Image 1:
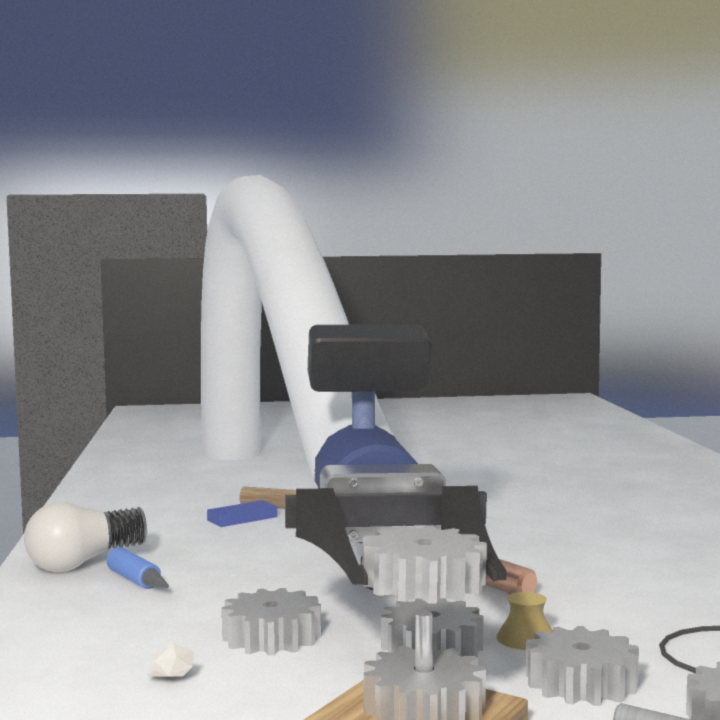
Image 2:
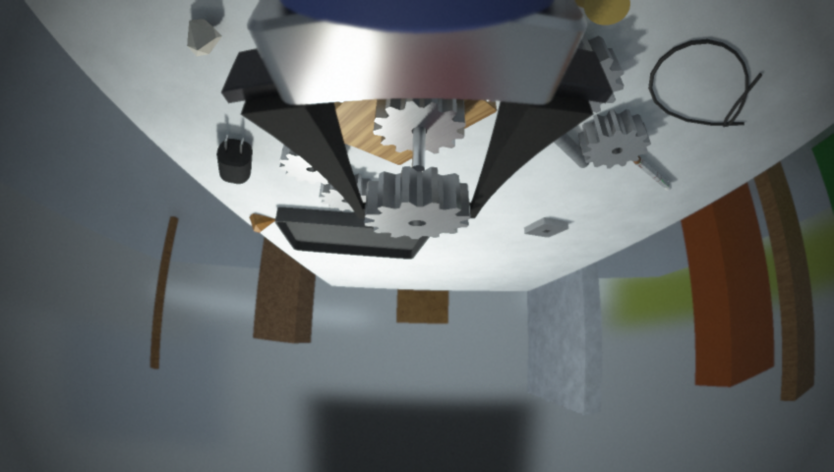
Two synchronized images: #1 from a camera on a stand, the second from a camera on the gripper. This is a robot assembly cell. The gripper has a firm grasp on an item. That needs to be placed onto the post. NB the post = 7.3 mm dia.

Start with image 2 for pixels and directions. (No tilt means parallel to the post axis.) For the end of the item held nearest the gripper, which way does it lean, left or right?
right
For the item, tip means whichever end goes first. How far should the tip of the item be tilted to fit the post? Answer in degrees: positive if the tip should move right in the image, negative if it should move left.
+2°
